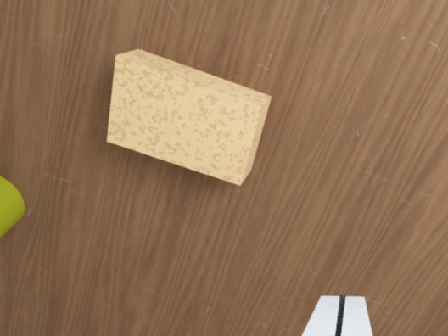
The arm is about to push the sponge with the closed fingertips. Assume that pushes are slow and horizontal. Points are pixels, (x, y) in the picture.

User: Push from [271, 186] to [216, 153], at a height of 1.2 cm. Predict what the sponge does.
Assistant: It slides, and turns clockwise by about 10° (seen from above).
